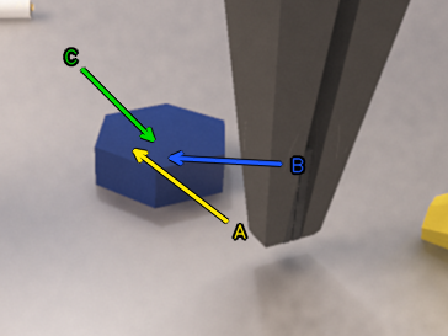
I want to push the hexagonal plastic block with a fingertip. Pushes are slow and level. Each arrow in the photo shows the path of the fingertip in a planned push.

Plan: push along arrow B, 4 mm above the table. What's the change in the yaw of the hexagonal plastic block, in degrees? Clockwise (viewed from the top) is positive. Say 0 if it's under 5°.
0
